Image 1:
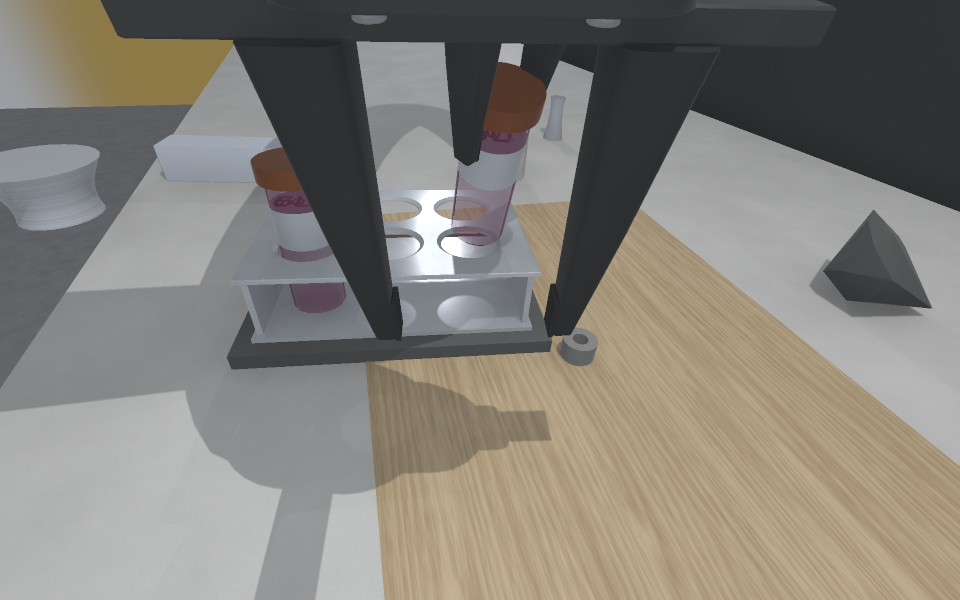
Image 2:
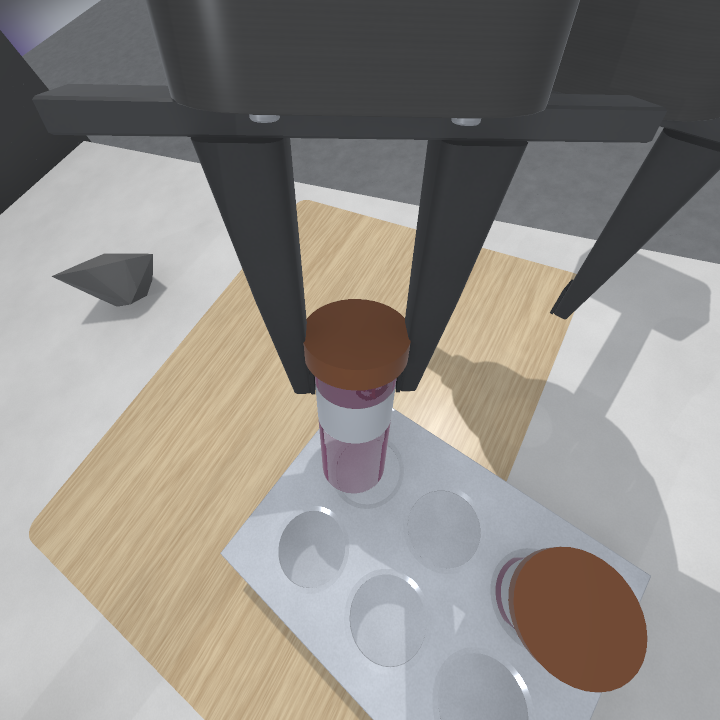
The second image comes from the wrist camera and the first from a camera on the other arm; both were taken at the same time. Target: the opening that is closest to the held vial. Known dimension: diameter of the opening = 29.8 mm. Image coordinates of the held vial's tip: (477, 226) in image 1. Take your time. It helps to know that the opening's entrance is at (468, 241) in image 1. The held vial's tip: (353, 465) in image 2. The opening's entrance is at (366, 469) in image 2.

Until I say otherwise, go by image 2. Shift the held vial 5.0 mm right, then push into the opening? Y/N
No. Tilt the held vial's back end 10 degrees left and 18 degrees toward the bottom of the picture, pivoting on its leading end. Then make that move, and slide it straight in.
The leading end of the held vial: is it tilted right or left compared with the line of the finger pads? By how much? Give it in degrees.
0 degrees
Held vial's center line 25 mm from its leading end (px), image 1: (483, 191)
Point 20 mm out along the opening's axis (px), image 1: (470, 206)
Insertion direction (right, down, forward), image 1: [-0.05, 0.80, 0.60]
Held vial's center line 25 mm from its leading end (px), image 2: (354, 432)
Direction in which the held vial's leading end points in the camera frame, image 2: [-0.02, 0.71, 0.70]
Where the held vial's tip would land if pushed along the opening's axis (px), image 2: (356, 468)
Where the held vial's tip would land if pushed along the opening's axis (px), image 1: (476, 238)
